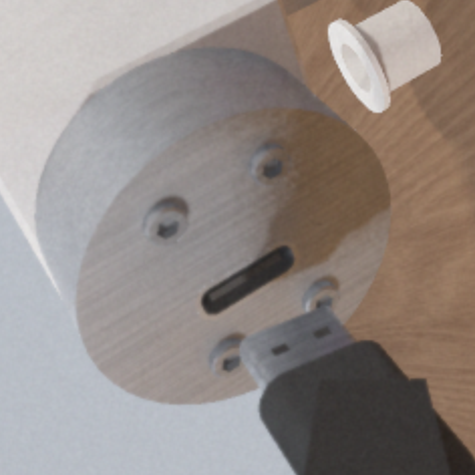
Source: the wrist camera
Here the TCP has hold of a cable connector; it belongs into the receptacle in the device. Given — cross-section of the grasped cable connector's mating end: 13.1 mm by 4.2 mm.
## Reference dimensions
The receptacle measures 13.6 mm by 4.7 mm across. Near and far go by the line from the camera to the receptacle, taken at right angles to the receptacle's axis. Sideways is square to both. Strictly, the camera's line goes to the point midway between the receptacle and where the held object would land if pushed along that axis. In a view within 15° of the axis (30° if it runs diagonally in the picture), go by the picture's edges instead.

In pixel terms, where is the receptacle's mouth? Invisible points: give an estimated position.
(248, 280)

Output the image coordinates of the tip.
(286, 332)

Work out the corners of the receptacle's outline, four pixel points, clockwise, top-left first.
(196, 295), (288, 240), (297, 265), (208, 320)

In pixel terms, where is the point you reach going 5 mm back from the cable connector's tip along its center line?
(303, 356)

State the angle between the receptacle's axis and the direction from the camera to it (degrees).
44

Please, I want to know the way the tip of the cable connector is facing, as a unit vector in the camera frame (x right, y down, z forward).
[-0.51, -0.37, 0.78]

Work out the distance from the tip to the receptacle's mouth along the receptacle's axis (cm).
0.75

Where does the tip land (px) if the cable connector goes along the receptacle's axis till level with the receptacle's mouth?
(261, 298)

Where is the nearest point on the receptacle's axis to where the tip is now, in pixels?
(273, 313)

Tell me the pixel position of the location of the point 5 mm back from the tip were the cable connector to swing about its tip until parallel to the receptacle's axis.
(303, 356)

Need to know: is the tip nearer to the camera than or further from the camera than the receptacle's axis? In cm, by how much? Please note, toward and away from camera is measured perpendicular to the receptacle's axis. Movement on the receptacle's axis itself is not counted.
0.41 cm further

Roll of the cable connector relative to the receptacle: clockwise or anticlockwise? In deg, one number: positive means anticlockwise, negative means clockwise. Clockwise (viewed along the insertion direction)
-15

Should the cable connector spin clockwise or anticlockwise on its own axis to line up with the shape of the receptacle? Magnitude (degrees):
15 degrees anticlockwise

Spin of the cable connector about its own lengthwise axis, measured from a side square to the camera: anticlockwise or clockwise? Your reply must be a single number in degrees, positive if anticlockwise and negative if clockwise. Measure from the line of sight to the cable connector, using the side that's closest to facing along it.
-24

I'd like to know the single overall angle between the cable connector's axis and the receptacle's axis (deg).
0
